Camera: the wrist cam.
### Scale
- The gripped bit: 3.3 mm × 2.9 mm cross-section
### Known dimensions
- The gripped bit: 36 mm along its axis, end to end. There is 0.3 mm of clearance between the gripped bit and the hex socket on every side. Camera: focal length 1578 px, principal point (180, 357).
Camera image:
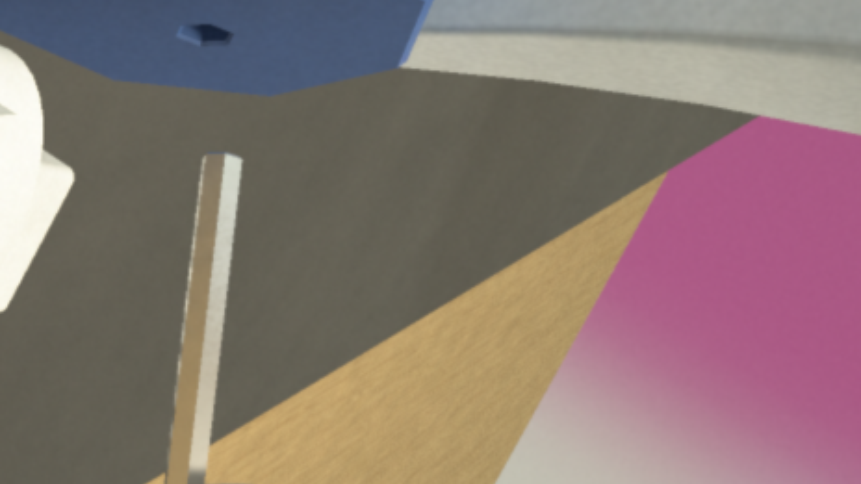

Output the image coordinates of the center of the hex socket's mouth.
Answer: (204, 35)

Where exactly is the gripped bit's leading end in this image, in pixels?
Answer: (222, 156)

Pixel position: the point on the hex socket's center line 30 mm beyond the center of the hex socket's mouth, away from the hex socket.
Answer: (163, 428)

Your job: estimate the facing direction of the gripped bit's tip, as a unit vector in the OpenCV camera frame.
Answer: [0.12, -0.98, 0.14]

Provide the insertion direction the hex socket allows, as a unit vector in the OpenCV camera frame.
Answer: [0.10, -0.98, 0.17]

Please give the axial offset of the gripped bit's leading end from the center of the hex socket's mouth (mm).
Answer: 7.7

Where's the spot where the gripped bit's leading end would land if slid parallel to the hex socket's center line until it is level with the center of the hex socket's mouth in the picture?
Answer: (231, 63)

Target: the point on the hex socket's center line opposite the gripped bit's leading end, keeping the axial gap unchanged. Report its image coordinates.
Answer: (194, 132)

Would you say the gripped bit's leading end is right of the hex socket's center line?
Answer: Yes

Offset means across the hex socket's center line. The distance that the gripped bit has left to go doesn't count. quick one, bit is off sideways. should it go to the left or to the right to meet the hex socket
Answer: to the left

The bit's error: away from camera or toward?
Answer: Away from the camera.

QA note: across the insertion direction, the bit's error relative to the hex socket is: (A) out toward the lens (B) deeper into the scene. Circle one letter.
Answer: B

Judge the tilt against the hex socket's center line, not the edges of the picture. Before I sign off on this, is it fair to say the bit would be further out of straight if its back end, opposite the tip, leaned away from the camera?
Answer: Yes

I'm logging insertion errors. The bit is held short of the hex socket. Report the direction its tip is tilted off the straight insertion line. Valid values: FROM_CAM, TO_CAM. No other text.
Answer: TO_CAM
